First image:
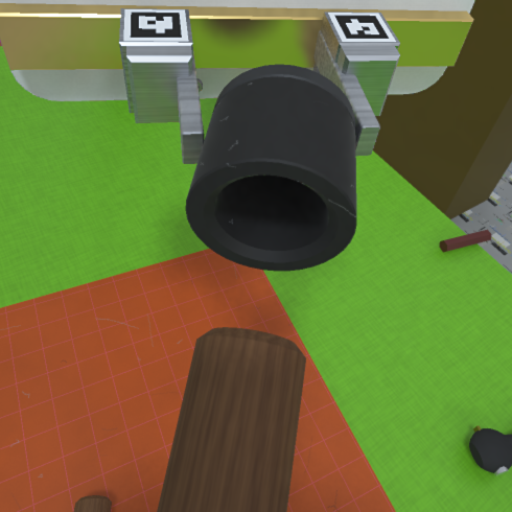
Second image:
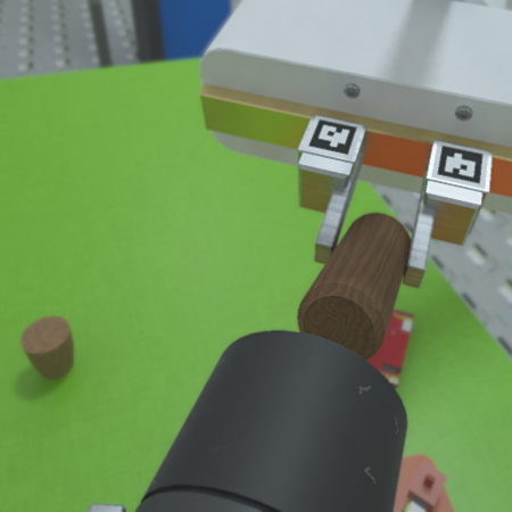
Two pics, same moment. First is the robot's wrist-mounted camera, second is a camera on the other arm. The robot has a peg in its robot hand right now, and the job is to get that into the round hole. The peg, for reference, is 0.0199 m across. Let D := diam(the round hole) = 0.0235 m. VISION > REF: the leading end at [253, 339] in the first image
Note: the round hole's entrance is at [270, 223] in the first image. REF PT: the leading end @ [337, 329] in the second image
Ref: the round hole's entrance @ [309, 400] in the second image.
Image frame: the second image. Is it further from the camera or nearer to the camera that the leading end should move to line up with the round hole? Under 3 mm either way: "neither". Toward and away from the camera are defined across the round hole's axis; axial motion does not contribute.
nearer
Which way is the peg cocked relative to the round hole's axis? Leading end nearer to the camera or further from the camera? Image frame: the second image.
nearer
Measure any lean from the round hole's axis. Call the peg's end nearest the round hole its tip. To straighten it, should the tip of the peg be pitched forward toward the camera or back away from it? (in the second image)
The tip should be pitched back away from the camera.
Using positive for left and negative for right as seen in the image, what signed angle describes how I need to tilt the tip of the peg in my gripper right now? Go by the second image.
-4°
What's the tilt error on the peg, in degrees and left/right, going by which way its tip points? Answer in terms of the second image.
4° left
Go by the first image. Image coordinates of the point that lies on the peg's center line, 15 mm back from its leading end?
[237, 430]
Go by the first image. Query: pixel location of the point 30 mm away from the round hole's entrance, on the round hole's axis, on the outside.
[250, 366]
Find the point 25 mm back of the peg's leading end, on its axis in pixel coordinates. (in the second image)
[361, 278]
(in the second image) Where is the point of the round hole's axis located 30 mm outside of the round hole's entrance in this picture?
[349, 284]
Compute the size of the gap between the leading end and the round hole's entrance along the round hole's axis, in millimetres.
22.3
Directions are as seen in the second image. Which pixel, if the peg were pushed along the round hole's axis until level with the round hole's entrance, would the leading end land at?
[306, 420]
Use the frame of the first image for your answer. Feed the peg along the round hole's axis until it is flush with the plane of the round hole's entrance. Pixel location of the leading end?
[267, 241]
